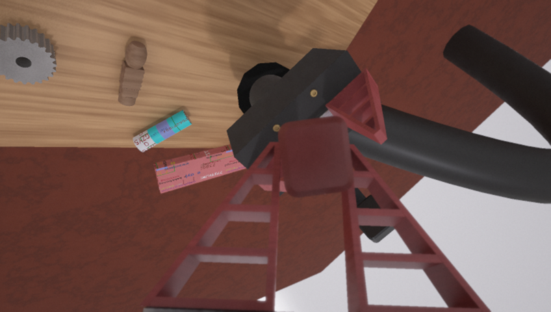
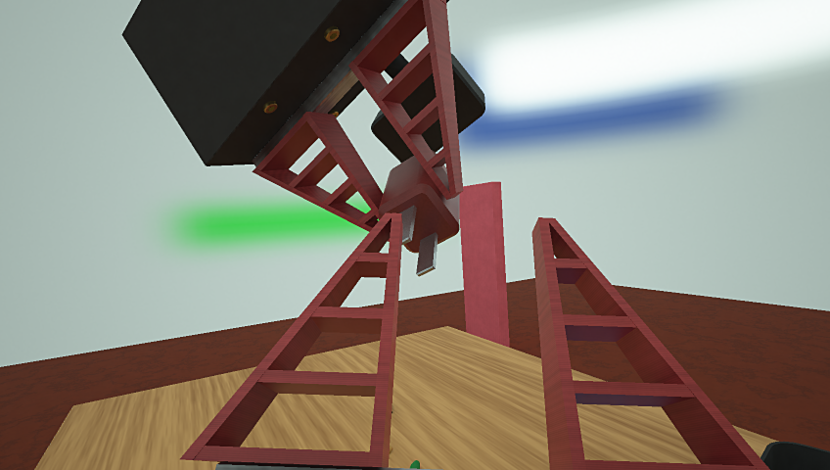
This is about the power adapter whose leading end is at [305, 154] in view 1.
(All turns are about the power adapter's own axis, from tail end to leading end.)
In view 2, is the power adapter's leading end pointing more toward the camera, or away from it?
toward

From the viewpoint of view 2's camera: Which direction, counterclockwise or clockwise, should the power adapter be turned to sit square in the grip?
counterclockwise

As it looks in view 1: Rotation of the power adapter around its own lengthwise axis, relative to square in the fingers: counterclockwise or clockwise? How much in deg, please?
9° counterclockwise
